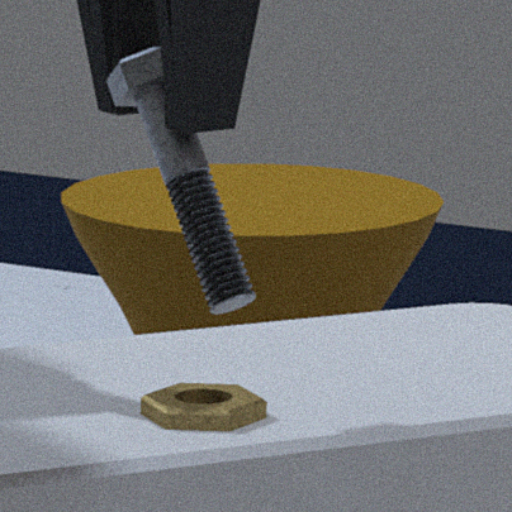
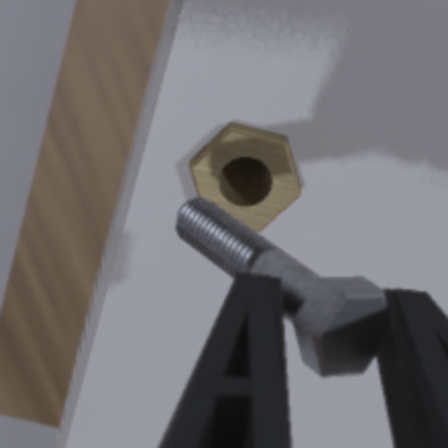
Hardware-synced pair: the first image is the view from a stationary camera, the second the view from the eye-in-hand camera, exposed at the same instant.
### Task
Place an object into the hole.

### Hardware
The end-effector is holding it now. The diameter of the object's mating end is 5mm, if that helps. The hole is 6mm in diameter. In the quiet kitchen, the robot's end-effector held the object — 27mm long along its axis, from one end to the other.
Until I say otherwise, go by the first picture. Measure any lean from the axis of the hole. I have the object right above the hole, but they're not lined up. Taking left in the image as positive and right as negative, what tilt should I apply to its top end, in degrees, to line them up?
-20°
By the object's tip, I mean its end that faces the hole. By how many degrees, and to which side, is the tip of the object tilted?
20° to the right
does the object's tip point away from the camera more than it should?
no
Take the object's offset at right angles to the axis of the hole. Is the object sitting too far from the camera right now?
No
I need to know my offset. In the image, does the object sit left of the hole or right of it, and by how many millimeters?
Right of it, 2.9 mm
